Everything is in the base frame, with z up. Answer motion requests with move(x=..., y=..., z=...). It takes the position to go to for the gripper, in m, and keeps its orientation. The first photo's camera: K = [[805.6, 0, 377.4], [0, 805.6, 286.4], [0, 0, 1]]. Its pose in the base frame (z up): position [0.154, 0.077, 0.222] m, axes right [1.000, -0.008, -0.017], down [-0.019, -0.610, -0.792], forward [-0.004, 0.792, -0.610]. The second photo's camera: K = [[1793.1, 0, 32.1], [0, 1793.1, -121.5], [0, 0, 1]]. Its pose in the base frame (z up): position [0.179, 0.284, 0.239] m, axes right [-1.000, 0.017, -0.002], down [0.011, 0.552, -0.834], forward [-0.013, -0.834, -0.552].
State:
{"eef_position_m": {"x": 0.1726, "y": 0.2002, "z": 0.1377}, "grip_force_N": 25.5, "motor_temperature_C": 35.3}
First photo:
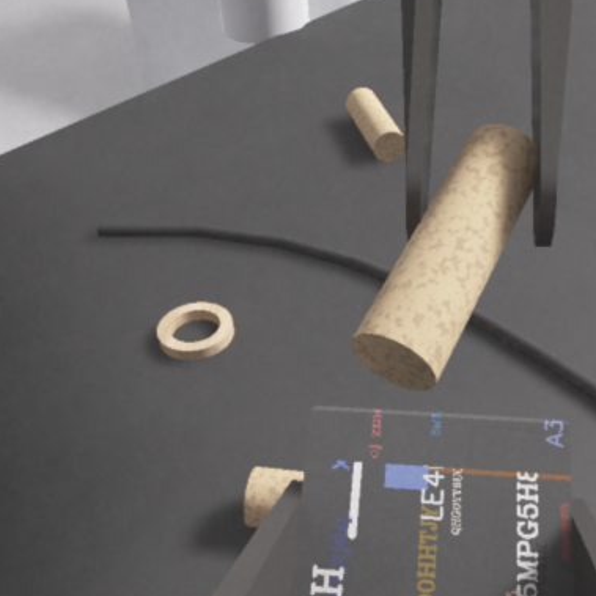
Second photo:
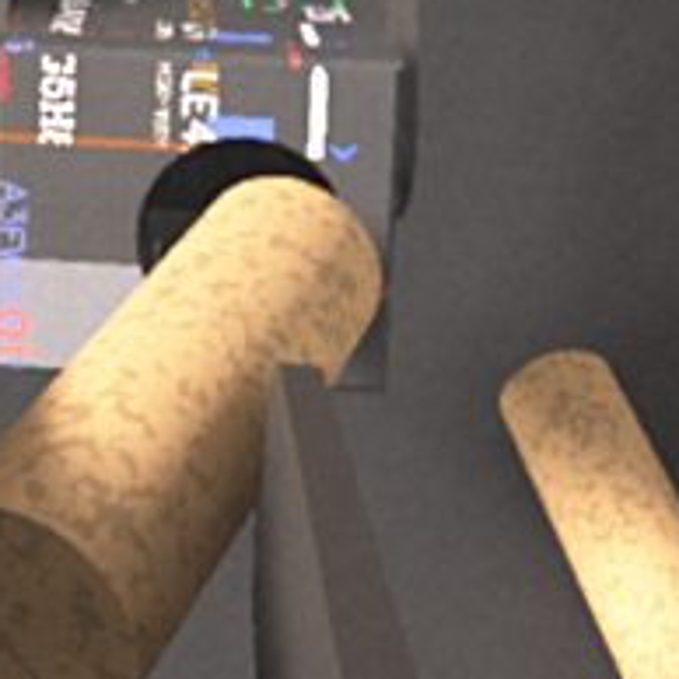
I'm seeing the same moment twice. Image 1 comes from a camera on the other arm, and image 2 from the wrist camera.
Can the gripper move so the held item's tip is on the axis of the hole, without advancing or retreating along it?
move(x=0.1760, y=0.2006, z=0.1364)
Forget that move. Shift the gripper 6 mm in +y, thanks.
move(x=0.1726, y=0.2062, z=0.1377)
